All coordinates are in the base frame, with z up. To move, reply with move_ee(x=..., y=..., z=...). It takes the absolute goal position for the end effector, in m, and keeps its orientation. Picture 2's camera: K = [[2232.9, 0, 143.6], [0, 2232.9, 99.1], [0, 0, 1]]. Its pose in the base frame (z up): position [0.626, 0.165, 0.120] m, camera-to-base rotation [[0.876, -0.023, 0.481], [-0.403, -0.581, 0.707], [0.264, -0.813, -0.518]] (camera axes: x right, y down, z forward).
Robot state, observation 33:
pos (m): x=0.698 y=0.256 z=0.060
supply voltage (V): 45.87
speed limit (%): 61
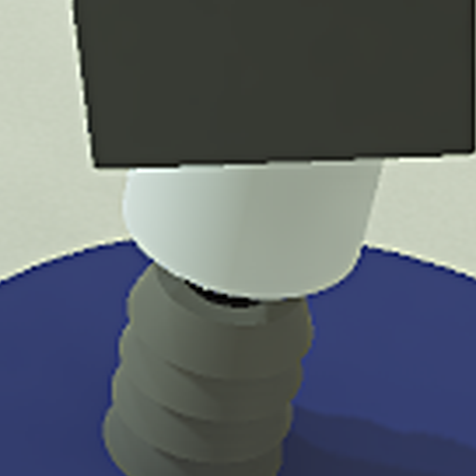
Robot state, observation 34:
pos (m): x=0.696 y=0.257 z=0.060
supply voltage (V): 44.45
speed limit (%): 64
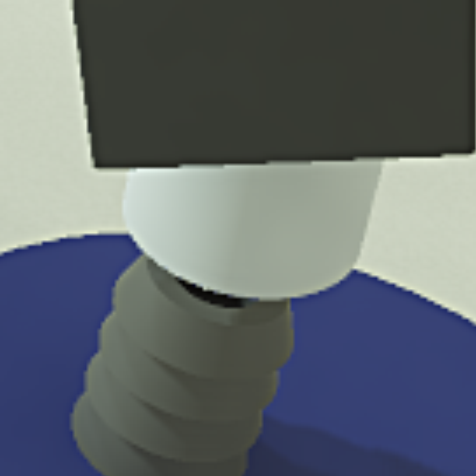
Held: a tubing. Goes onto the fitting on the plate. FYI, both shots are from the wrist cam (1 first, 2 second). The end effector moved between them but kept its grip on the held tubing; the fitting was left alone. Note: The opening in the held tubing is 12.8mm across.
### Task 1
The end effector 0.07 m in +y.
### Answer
move_ee(x=0.696, y=0.327, z=0.060)
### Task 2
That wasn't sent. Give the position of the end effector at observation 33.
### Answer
x=0.698 y=0.256 z=0.060
